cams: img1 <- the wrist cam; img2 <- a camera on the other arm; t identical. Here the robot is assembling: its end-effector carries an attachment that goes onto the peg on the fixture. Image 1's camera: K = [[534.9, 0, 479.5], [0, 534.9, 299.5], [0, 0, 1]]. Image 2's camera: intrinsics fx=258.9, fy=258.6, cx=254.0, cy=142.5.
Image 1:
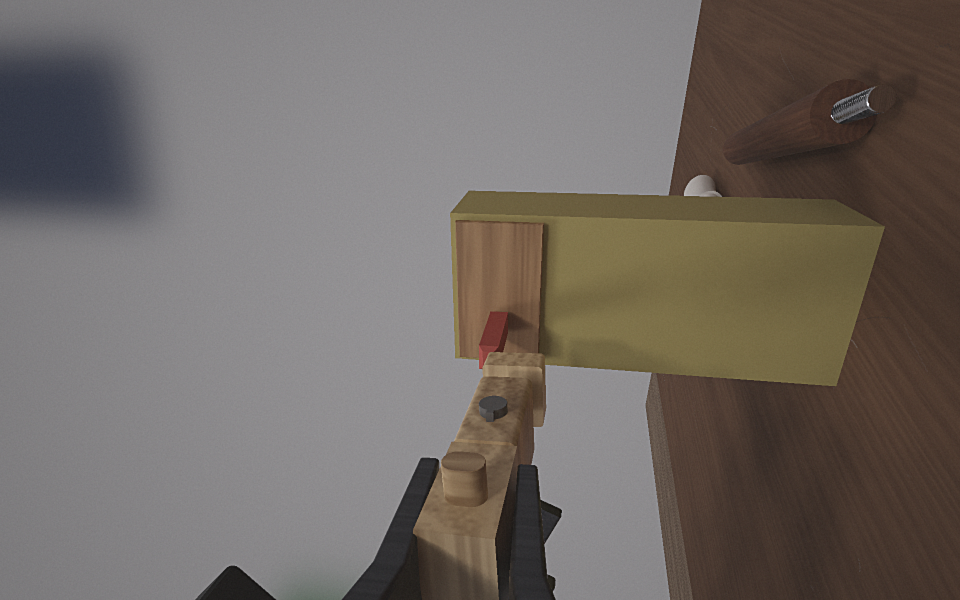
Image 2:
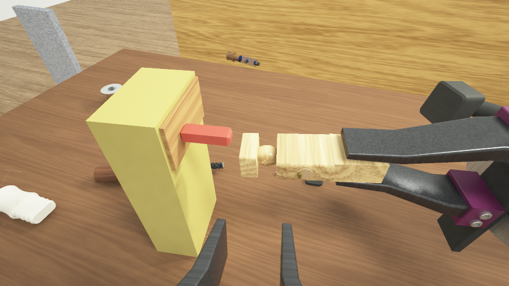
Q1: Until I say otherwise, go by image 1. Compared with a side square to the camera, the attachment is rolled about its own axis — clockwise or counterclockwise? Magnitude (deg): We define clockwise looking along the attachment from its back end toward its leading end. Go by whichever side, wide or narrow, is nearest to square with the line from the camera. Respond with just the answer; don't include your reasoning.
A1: counterclockwise, 17 degrees
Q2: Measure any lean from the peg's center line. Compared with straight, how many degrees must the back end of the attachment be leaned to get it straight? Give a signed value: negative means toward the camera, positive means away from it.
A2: +3°
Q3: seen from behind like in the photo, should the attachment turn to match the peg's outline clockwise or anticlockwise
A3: clockwise
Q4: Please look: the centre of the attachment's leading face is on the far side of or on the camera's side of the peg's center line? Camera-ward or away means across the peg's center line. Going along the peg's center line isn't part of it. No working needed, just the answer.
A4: far side
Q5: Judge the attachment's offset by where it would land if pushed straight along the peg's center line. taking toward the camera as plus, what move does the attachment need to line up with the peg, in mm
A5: +1 mm
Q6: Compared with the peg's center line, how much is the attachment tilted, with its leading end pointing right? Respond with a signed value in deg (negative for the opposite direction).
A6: +3
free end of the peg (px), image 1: (488, 360)
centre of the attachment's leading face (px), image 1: (517, 381)
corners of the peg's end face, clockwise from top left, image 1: (482, 351), (493, 352), (493, 368), (482, 367)
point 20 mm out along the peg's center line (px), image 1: (477, 395)
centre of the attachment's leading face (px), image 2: (242, 154)
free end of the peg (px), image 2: (231, 136)
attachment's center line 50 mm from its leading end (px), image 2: (332, 157)
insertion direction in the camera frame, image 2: [-0.99, -0.10, 0.11]
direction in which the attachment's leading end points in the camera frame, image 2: [-1.00, -0.02, 0.09]
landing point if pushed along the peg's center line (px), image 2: (231, 153)
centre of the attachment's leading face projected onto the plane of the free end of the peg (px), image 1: (519, 370)
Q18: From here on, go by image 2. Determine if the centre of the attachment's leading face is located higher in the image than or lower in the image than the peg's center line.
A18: lower
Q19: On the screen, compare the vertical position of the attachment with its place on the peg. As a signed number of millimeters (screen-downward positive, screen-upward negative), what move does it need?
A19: -9 mm
